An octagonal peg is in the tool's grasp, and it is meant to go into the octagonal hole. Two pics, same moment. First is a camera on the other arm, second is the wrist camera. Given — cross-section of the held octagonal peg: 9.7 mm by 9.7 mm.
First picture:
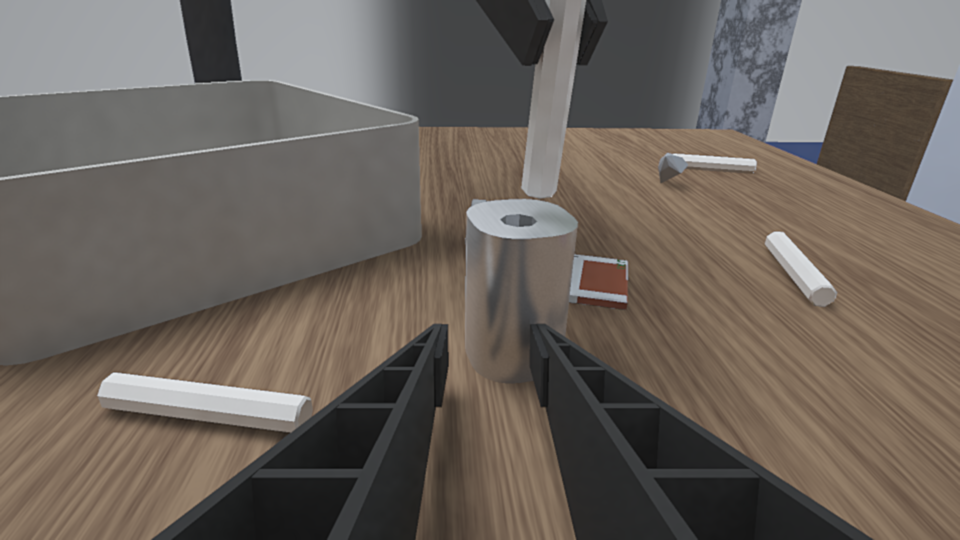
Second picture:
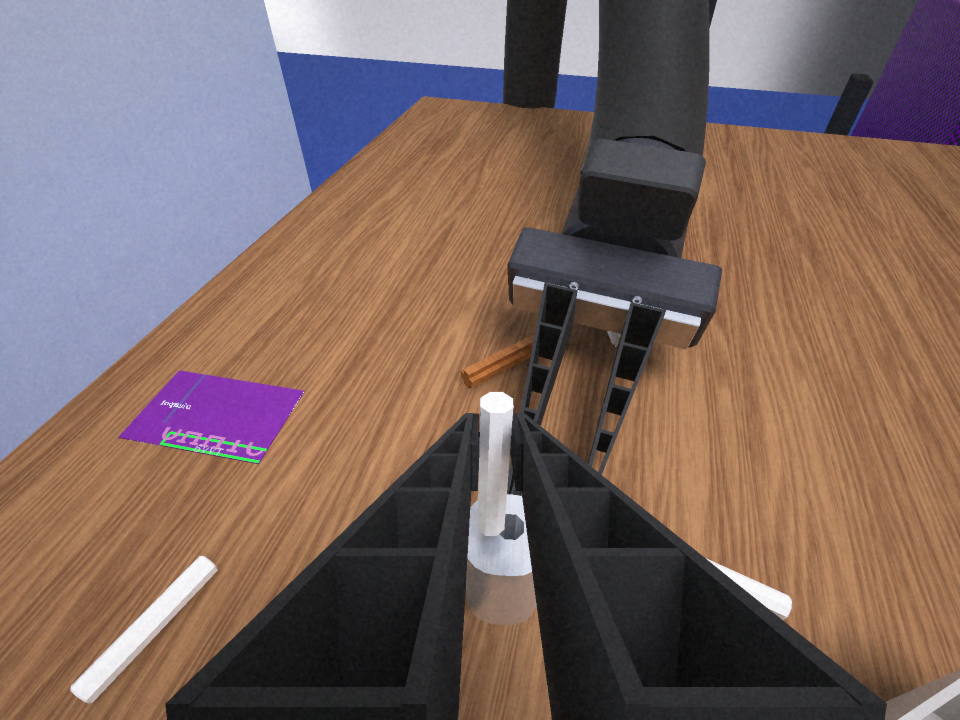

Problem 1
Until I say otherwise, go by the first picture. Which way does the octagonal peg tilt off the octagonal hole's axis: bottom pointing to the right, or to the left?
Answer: Left

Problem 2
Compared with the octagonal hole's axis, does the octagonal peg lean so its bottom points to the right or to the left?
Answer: Left

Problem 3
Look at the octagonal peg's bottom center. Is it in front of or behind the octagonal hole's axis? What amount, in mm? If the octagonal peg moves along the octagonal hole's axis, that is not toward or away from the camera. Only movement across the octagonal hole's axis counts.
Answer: Behind, 6 mm

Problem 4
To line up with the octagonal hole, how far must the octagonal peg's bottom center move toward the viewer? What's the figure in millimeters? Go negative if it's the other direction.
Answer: 6

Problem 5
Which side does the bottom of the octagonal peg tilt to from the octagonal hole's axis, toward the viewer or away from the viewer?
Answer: Away

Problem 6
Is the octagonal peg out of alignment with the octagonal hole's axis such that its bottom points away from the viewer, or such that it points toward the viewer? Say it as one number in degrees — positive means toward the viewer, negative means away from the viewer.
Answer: -8.9
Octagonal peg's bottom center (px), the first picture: [538, 191]
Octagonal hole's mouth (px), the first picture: [518, 220]
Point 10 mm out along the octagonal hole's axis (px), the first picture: [520, 187]
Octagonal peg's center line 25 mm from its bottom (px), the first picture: [549, 109]
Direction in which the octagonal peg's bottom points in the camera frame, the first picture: [-0.06, 0.82, 0.58]
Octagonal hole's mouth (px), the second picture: [510, 526]
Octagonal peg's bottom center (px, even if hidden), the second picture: [490, 525]
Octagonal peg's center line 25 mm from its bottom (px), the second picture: [493, 478]
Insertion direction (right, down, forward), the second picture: [-0.01, 0.72, 0.70]
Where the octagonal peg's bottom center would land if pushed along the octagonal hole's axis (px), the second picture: [490, 535]
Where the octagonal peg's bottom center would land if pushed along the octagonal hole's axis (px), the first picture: [536, 214]
